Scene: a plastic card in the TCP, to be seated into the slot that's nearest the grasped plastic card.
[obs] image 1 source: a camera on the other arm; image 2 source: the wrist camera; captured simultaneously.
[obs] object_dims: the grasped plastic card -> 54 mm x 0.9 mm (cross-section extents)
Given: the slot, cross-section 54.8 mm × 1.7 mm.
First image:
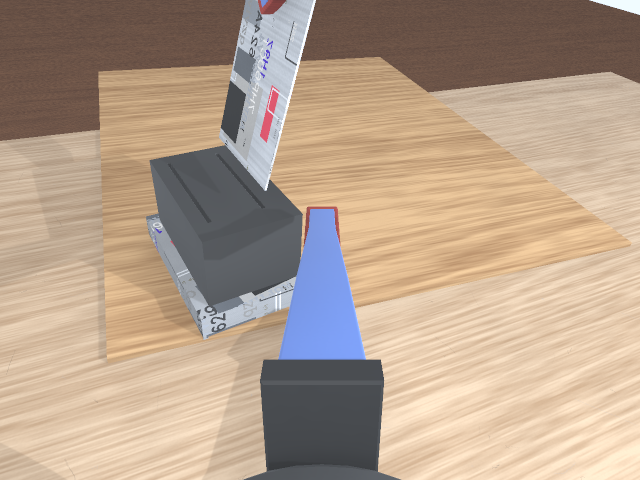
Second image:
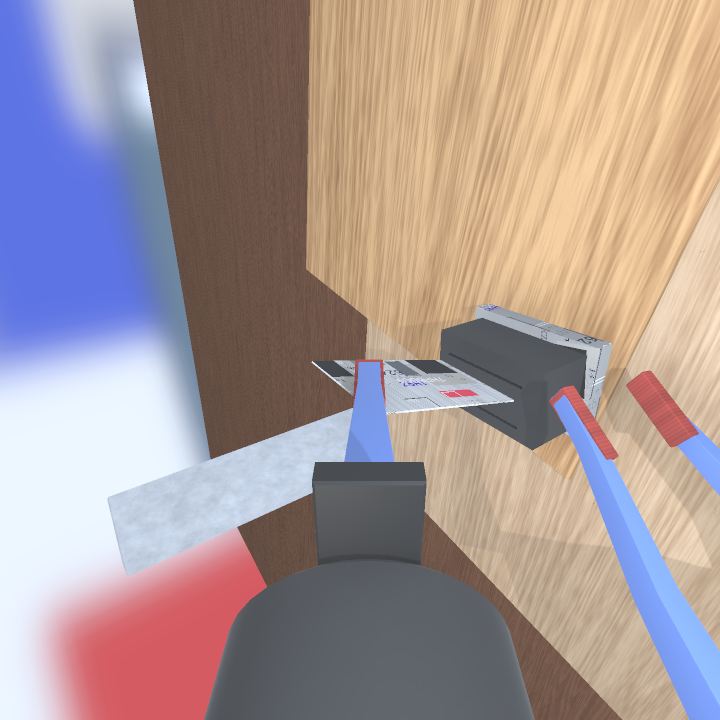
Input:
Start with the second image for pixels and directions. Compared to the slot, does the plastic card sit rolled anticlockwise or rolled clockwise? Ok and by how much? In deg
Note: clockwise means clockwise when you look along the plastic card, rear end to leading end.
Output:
2° clockwise
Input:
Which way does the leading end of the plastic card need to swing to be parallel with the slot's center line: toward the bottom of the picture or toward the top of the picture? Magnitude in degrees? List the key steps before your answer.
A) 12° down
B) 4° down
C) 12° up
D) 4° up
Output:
Leading end at [474, 378]
50 mm back along its center line: [404, 382]
If it were straight, that would be at [401, 407]
The difference has a component of 22.1 px toward the top of the picture
At about 2.1 px/mm, that's 22.1 / 2.1 = 10.5 mm
Its rear end leans asin(10.5 / 50) = 12° that way, so its leading end points toward the bottom of the picture
=> C
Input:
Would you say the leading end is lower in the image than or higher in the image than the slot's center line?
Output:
lower
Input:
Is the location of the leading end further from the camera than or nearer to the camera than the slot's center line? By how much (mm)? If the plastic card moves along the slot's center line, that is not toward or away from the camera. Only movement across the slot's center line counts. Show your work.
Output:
The second image: leading end at [474, 378], slot at [482, 369]
The first image: leading end at [240, 162], slot at [238, 178]
Let g be the gap along the axis, d the offset away from the second image's camera, and s the offset downward in the second image
s ≈ 3.4 mm
In the second image it looks 5.7 mm out along the axis: 0.73 g + 0.69 d - 0.01 s = 5.7
In the first image it looks 1.4 mm across the axis (right is positive): -0.86 d - 0.51 s = 1.4
Solving: g = 11.3 mm, d = -3.6 mm
=> 3.6 mm nearer
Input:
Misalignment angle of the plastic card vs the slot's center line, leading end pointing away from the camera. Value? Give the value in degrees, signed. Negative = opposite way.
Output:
9
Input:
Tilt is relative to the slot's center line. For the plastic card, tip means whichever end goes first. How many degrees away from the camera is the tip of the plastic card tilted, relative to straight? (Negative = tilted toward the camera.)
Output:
9°
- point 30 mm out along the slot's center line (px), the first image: [235, 118]
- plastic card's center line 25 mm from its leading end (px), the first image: [252, 108]
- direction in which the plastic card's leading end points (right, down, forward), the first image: [-0.28, 0.83, 0.47]
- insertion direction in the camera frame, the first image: [-0.06, 0.79, 0.61]
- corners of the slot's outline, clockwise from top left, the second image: [448, 352], [521, 386], [520, 389], [448, 354]
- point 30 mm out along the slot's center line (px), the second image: [442, 384]
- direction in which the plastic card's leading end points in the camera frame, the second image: [0.80, 0.00, 0.60]
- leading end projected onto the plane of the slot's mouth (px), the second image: [488, 373]
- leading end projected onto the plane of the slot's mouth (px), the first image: [241, 183]
